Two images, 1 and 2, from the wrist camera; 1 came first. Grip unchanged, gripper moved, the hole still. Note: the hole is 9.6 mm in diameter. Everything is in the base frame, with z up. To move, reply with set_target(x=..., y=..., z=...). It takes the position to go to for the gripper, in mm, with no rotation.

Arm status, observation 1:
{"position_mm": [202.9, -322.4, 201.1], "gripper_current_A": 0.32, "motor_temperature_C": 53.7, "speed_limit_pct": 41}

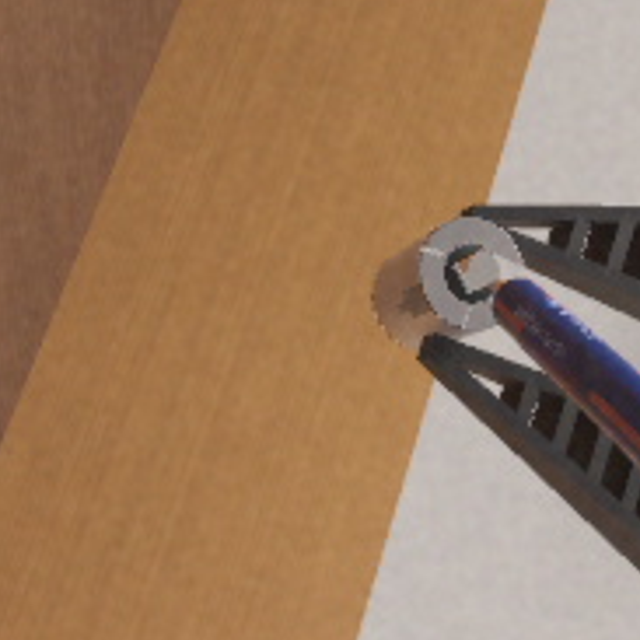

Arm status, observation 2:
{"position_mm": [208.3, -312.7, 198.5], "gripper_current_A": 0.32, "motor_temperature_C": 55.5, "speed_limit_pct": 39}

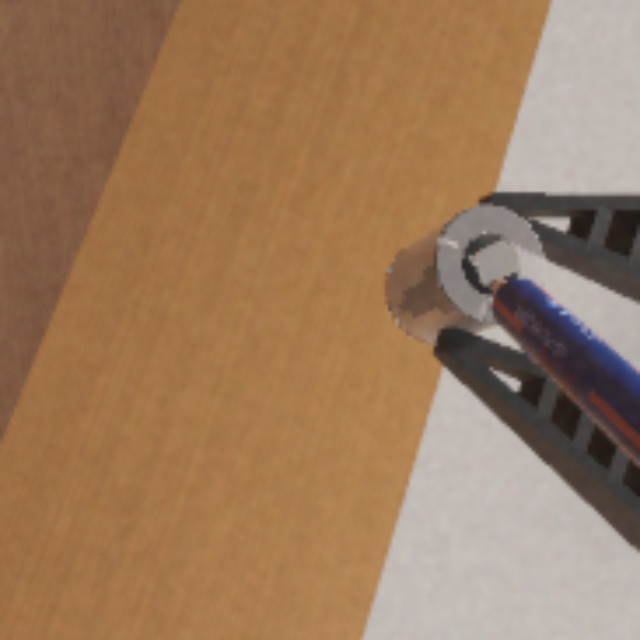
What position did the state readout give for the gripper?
[208.3, -312.7, 198.5]
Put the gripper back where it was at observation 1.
set_target(x=202.9, y=-322.4, z=201.1)
